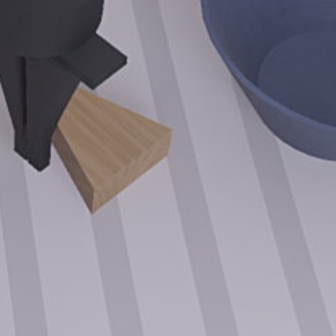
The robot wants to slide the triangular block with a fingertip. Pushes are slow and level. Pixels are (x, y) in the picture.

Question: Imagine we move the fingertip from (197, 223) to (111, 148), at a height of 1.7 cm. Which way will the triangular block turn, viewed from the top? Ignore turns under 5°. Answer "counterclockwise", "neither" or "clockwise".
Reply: neither
